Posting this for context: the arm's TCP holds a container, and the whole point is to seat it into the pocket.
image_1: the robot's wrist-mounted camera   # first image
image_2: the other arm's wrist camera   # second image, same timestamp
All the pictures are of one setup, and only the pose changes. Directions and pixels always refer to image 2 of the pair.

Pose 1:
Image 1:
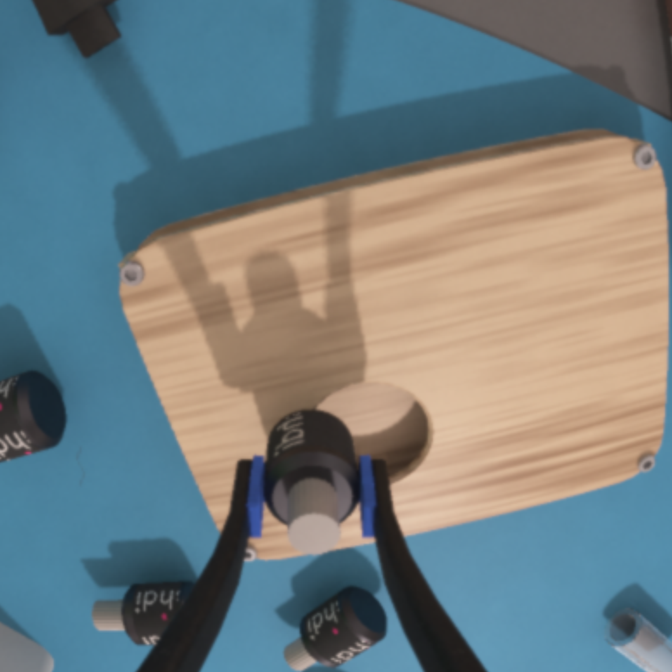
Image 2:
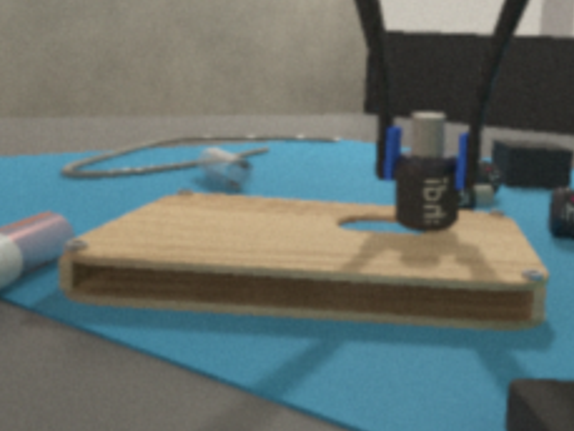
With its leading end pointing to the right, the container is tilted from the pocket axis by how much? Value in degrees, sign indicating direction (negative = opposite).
3
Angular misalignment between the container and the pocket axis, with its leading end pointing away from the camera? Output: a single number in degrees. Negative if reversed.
5
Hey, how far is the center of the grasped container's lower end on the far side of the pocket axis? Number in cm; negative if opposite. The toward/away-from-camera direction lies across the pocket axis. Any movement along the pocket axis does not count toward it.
-0.33
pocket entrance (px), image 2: [383, 224]
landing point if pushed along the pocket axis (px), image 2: [425, 229]

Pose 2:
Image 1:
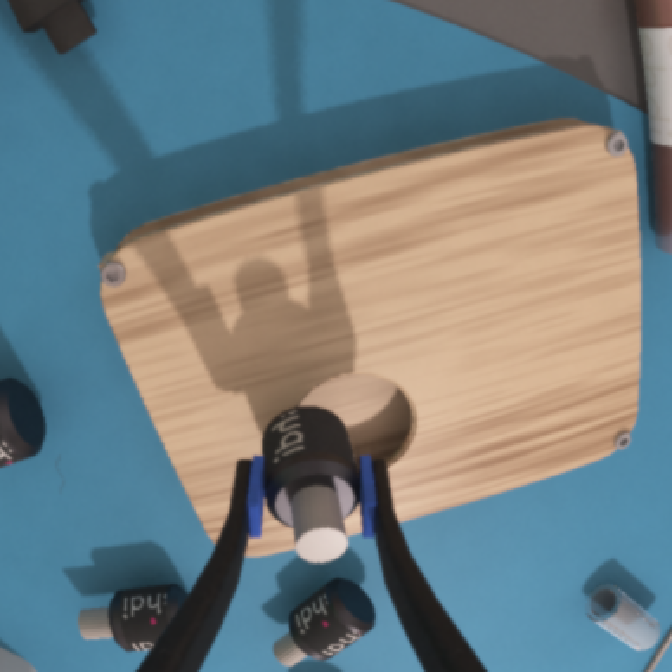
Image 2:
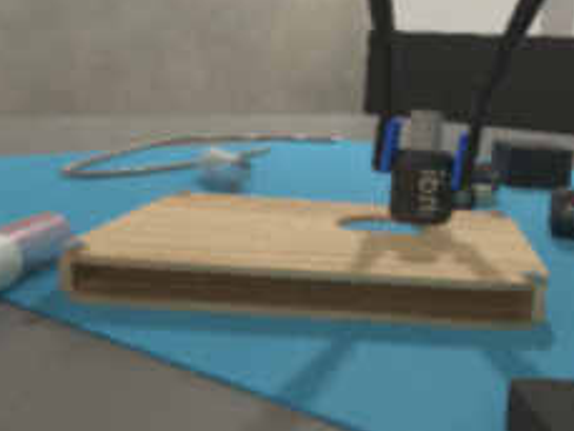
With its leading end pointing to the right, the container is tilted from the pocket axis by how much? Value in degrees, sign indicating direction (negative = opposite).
0
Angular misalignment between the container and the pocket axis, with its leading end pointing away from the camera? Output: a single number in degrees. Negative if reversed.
-3
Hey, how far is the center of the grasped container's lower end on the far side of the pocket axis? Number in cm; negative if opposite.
-0.37
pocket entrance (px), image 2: [383, 224]
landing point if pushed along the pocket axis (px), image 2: [419, 229]

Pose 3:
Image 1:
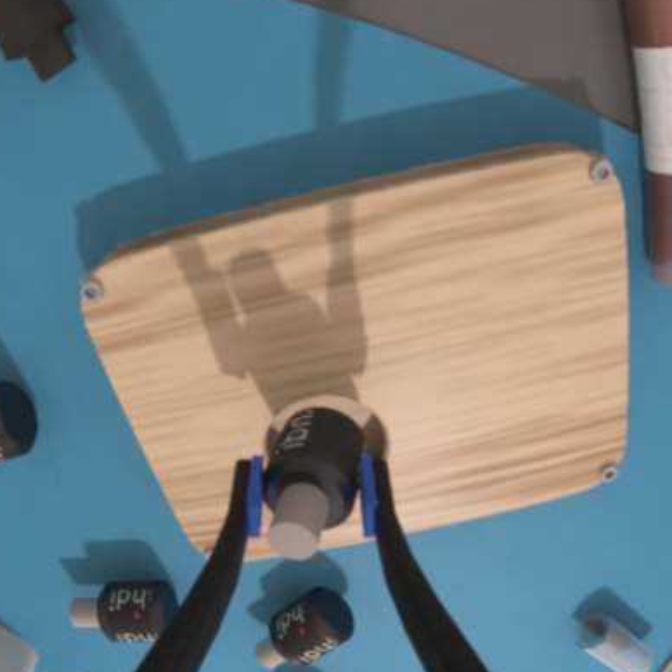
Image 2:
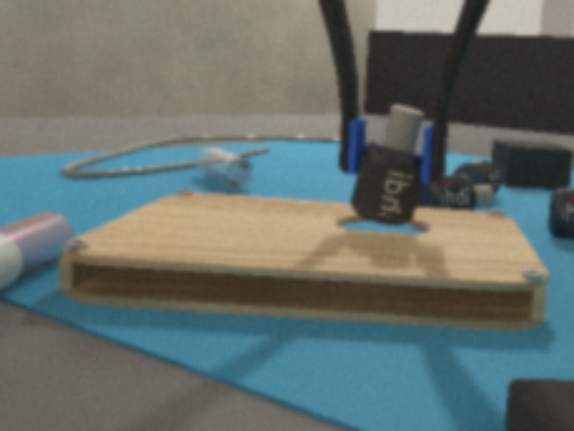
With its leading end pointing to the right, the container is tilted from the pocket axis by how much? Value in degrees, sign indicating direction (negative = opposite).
-11
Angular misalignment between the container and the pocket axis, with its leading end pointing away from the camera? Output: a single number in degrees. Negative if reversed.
4
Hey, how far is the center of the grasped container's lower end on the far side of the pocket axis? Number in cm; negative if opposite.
-0.54
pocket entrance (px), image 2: [383, 224]
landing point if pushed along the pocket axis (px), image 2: [379, 227]

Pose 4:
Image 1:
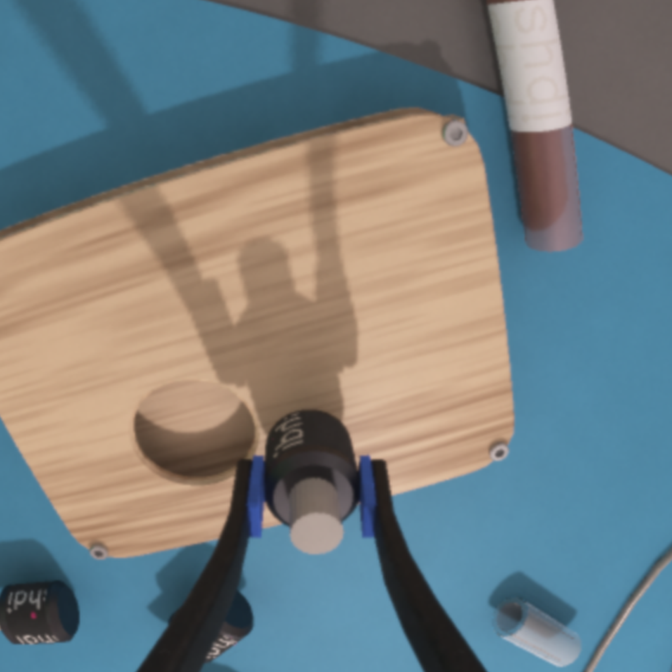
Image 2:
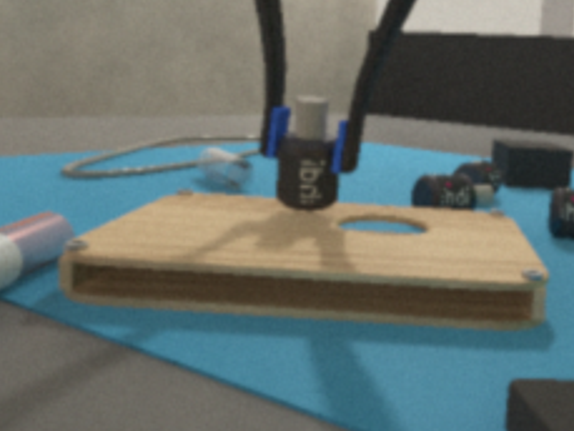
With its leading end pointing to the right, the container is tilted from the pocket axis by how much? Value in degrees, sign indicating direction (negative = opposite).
0
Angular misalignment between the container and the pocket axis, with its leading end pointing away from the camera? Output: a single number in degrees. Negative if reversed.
7
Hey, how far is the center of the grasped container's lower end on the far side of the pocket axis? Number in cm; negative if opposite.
1.04
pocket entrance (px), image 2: [383, 224]
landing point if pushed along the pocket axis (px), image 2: [306, 214]

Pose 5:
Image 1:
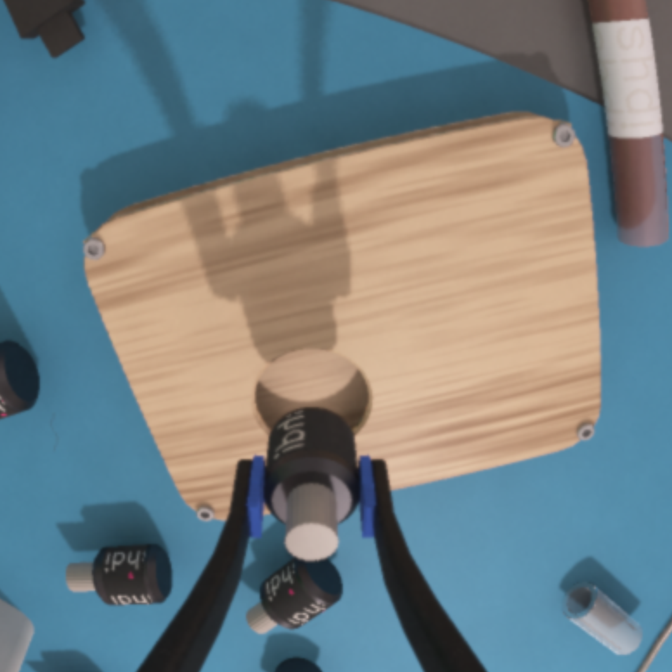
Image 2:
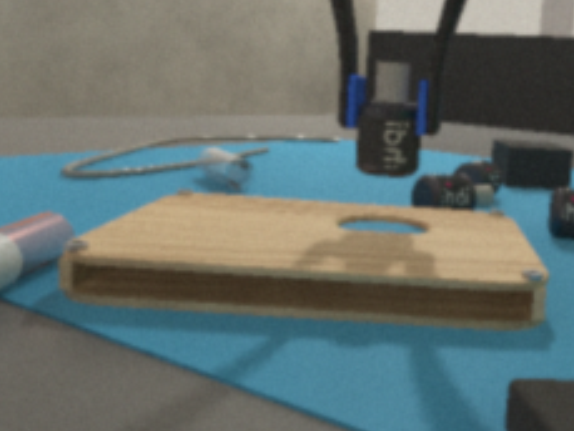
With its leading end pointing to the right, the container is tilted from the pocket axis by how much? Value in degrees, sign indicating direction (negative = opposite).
0
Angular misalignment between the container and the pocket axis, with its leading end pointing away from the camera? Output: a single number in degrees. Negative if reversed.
0
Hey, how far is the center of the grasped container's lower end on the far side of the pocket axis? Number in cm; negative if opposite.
0.00
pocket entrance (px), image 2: [383, 224]
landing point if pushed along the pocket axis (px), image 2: [383, 224]

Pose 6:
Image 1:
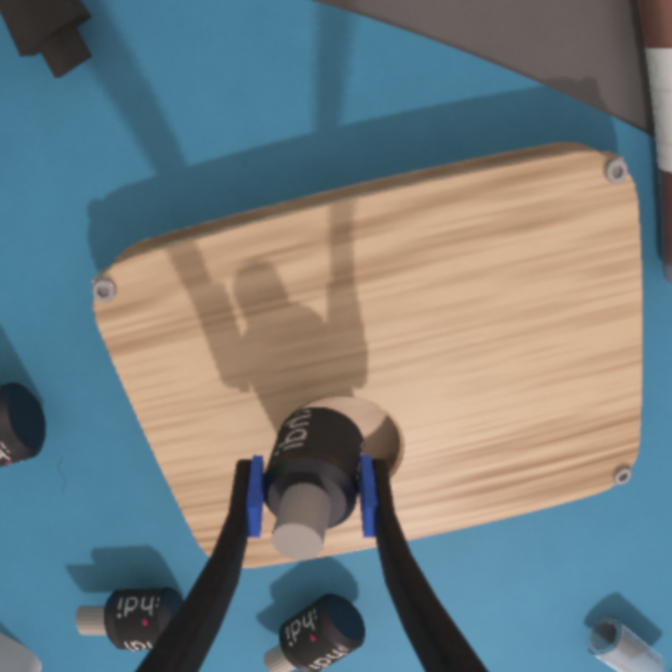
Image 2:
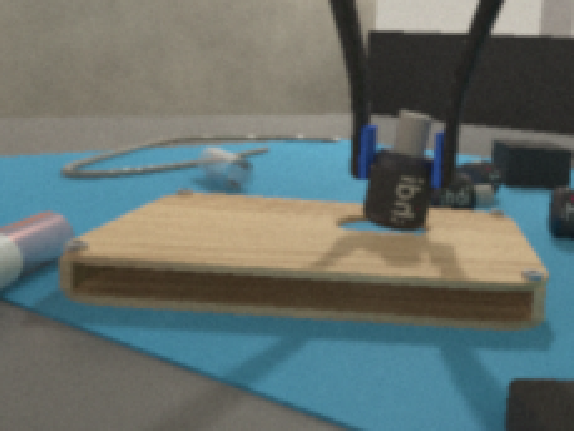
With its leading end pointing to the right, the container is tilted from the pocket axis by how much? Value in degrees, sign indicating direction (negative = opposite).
-9
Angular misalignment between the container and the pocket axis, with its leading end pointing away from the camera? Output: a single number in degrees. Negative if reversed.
2
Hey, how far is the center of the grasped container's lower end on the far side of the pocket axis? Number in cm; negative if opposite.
-0.60
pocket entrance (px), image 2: [383, 224]
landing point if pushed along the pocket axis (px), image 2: [392, 228]
